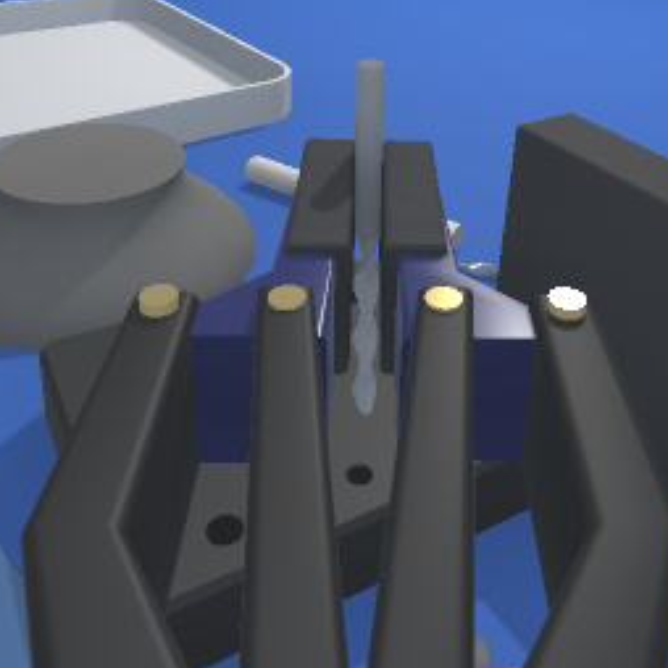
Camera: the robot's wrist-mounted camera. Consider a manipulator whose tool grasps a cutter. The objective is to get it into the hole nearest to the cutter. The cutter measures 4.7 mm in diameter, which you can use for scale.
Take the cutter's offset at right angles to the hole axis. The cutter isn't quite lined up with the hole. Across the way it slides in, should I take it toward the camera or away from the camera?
away
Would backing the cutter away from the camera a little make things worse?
No
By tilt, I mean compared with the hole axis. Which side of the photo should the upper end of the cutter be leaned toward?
The right.
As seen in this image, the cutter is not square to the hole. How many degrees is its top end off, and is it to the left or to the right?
2.0 degrees, to the left
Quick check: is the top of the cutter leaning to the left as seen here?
Yes.
